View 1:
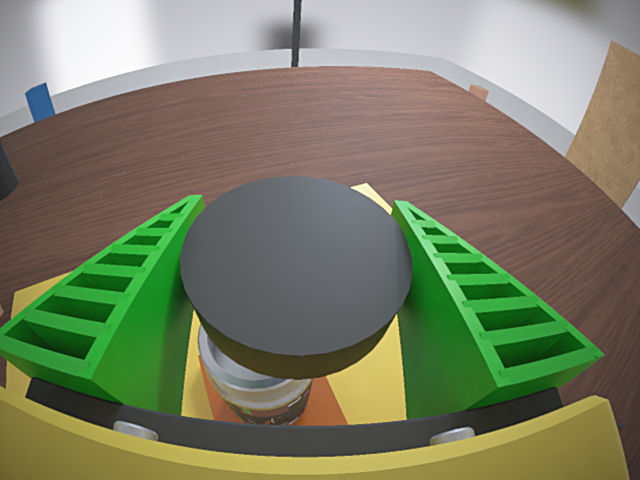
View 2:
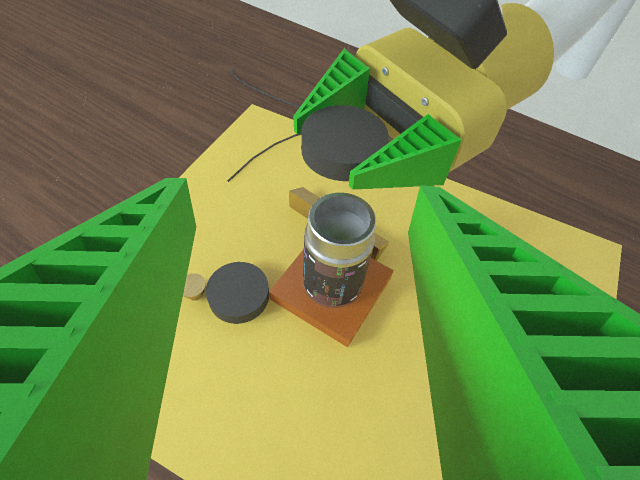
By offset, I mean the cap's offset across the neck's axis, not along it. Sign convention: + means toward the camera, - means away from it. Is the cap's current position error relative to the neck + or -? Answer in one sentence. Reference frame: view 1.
The error is +.
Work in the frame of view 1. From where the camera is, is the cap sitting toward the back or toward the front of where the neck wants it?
front
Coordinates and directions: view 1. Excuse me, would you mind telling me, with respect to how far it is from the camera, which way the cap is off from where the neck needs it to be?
Too near the camera
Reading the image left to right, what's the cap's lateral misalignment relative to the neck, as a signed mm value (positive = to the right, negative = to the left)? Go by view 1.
+13.6 mm
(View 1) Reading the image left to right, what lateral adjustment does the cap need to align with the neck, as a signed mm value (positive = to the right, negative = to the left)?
-13.6 mm
